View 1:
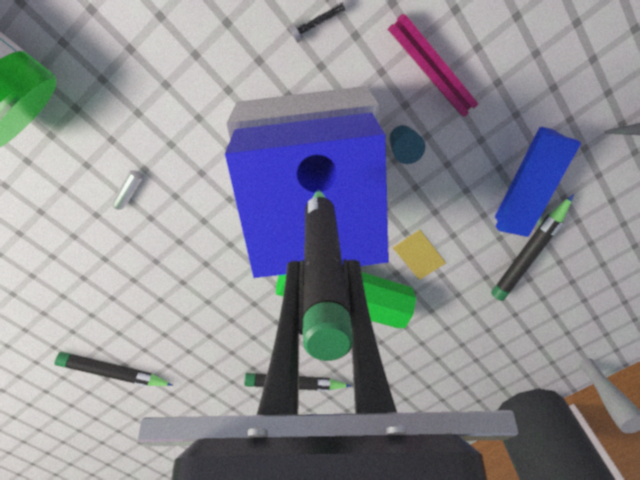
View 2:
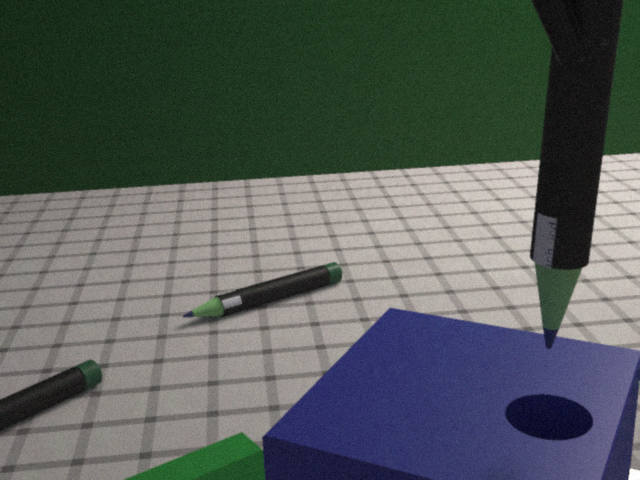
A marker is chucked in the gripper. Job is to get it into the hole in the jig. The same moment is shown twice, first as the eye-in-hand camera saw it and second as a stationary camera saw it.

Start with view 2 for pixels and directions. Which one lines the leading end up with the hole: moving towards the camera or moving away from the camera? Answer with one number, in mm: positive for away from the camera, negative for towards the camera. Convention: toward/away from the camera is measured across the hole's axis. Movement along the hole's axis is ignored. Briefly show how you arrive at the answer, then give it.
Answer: View 2: leading end at (548, 347), hole at (548, 416)
View 1: leading end at (318, 190), hole at (316, 173)
Let g be the gap along the axis, d the offset away from view 2's camera, and s the offset to the right in view 2
s ≈ -1.0 mm
In view 2 it looks 15.8 mm out along the axis: 0.85 g + 0.52 d = 15.8
In view 1 it looks -0.1 mm across the axis (right is positive): -0.98 d - 0.19 s = -0.1
Solving: g = 18.4 mm, d = 0.3 mm
Final answer: -0.3

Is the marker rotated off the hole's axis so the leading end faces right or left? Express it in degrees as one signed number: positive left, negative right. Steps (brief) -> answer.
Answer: Leading end at (548, 347)
50 mm back along its center line: (573, 139)
If it were straight, that would be at (561, 139)
The difference has a component of 11.6 px right
At about 4.85 px/mm, that's 11.6 / 4.85 = 2.4 mm
Its back end leans asin(2.4 / 50) = 3° that way, so its leading end points left
Final answer: +3

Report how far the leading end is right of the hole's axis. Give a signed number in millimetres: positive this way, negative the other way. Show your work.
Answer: Leading end at (548, 347), hole at (548, 416)
Gap along the axis ≈ 18.3 mm
Pushed straight in, it lands at (544, 415)
Its miss has a component of 4.4 px left
Scale that way ≈ 4.3 px/mm
Offset = 4.4 / 4.3 = 1.0 mm
Final answer: -1.0
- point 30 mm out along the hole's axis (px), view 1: (319, 199)
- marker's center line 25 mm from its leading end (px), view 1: (320, 213)
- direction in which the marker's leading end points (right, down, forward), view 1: [-0.03, -0.48, 0.88]
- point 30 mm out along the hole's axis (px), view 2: (555, 303)
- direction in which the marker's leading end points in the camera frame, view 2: [-0.01, 0.94, 0.35]
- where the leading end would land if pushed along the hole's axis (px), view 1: (316, 175)
